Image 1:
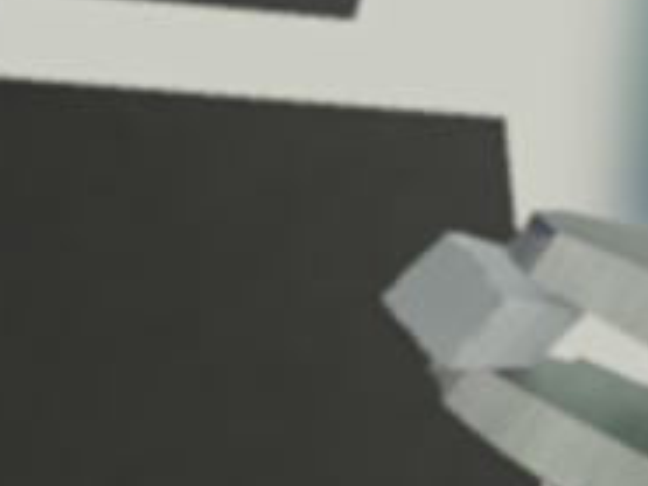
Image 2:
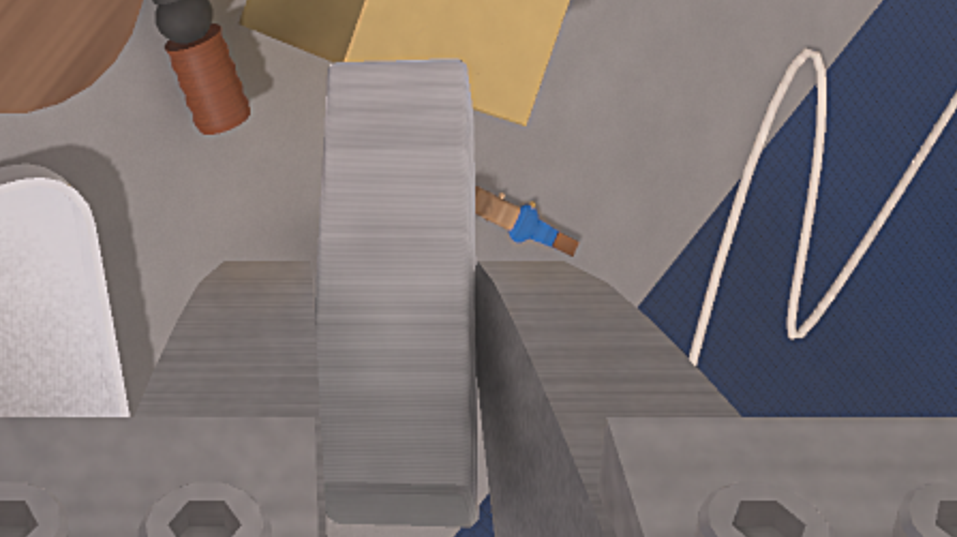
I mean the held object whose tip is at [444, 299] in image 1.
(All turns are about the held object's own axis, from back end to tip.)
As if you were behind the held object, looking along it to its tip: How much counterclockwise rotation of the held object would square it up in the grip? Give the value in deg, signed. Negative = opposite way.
-10
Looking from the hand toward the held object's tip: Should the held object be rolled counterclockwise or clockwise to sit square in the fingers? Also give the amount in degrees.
10° clockwise
